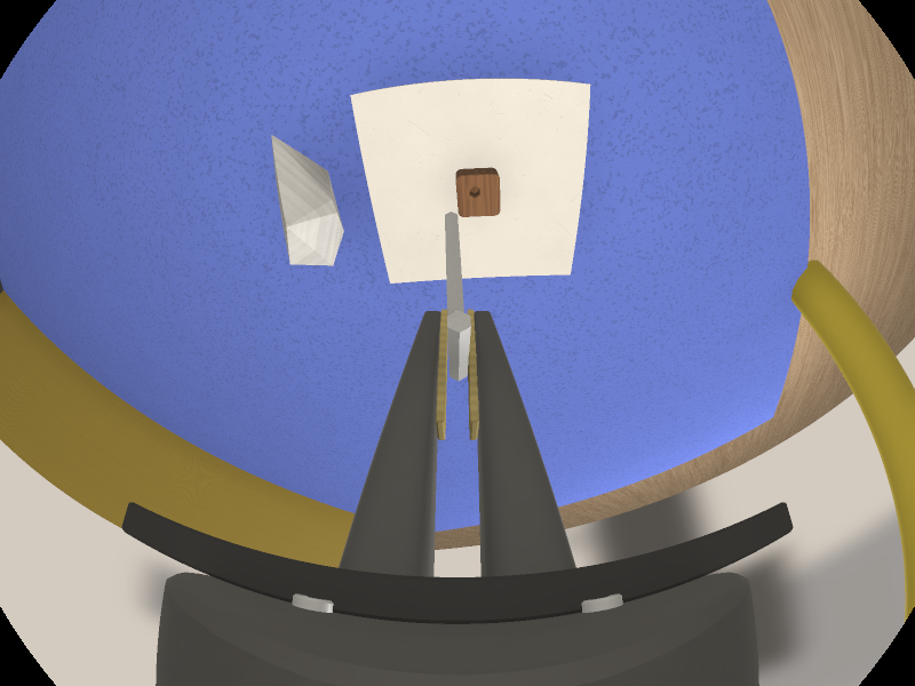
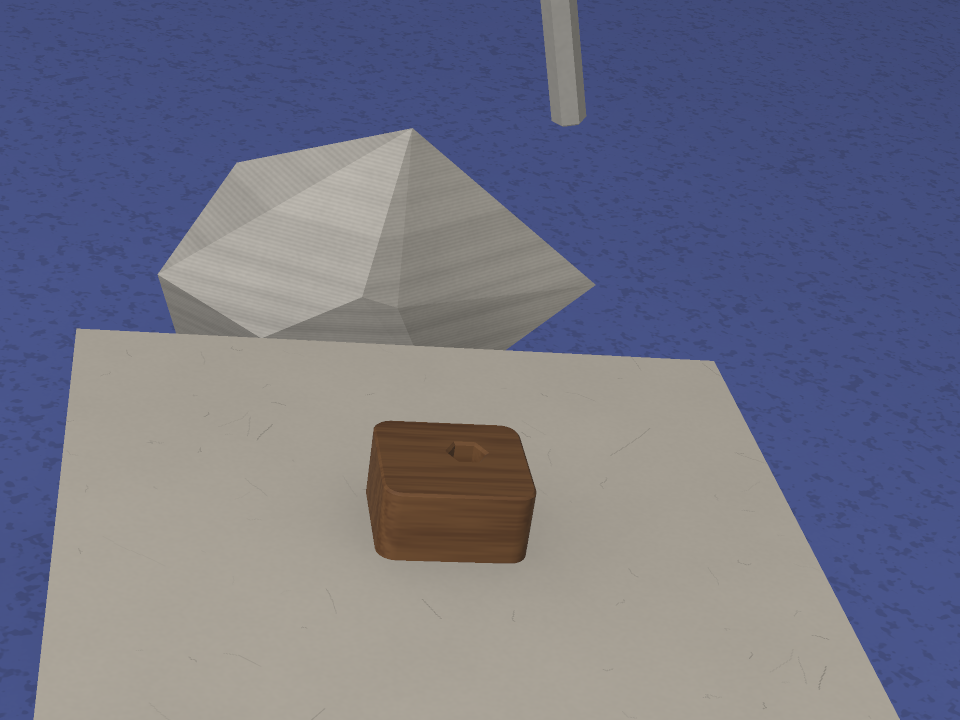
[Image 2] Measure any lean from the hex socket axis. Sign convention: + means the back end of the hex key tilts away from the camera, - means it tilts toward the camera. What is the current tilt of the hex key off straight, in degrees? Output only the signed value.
-5

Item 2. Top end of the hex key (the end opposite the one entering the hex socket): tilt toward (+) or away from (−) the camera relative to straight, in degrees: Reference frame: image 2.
5°

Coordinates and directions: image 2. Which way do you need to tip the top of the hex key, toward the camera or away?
away

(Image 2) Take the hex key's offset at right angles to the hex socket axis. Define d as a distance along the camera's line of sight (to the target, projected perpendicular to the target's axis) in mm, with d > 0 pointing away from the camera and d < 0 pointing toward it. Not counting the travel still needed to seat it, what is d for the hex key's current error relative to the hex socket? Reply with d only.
10.4

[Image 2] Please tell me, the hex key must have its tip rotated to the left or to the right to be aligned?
To the left.

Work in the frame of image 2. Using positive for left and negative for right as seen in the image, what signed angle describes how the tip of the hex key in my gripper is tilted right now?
-13°

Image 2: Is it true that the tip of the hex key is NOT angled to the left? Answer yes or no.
yes

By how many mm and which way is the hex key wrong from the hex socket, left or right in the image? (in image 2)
6.5 mm right

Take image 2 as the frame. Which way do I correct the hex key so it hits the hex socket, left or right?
left

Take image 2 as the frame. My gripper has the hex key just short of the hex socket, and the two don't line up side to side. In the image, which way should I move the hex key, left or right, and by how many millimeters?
Left, 6.5 mm
